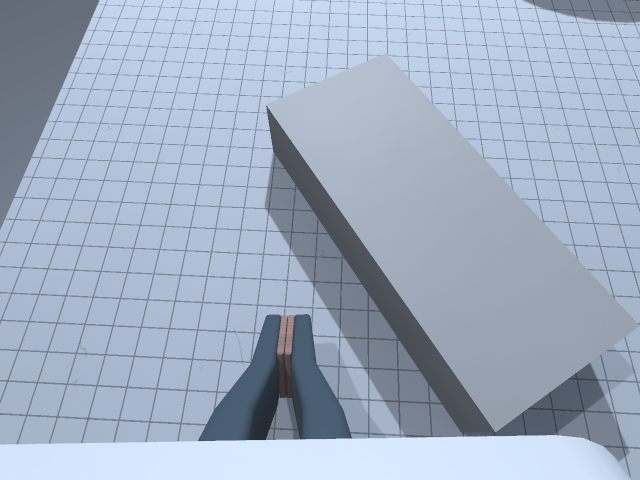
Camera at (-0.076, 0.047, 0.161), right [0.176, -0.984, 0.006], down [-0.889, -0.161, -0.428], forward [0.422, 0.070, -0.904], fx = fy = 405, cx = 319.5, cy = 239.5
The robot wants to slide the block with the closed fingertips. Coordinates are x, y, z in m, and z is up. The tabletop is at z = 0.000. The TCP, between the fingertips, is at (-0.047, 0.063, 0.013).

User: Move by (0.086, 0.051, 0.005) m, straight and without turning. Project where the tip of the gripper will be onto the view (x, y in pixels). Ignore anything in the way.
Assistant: (216, 124)

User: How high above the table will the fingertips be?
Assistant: 0.018 m

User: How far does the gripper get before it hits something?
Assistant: All the way

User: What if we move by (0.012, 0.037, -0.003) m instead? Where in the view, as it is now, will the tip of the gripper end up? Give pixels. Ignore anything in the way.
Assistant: (203, 289)

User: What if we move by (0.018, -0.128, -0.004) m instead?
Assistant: (639, 352)
